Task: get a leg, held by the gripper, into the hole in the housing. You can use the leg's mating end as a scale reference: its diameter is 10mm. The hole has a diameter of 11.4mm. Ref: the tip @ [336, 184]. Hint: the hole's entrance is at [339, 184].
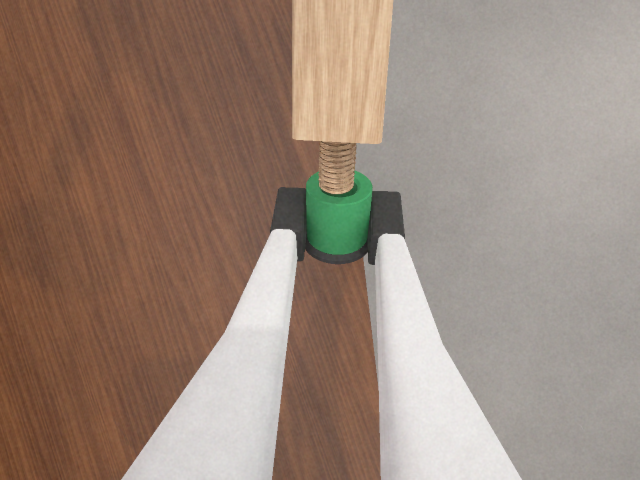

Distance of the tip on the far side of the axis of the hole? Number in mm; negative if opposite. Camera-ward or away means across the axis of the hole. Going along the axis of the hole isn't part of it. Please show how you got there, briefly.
Tip at [336, 184], hole at [339, 184]
Gap along the axis ≈ 6.6 mm
Pushed straight in, it lands at [335, 203]
Its miss has a component of 19.0 px towards the camera
Scale that way ≈ 1.94 px/mm
Offset = 19.0 / 1.94 = 9.8 mm
Final answer: -9.8
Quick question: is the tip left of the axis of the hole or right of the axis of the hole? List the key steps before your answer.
Tip at [336, 184], hole at [339, 184]
Gap along the axis ≈ 6.6 mm
Pushed straight in, it lands at [335, 203]
Its miss has a component of 3.1 px left
Scale that way ≈ 3.36 px/mm
Offset = 3.1 / 3.36 = 0.9 mm
Final answer: Left
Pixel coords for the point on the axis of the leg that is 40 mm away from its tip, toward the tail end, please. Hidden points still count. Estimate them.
[342, 29]
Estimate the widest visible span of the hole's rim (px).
37 px
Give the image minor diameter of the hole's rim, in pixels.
21 px
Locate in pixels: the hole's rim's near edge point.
[338, 195]
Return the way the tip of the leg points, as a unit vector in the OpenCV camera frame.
[-0.01, 0.75, 0.66]
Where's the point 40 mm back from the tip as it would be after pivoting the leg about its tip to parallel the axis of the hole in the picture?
[342, 29]
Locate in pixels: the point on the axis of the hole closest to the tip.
[340, 166]
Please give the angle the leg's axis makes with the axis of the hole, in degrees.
0°
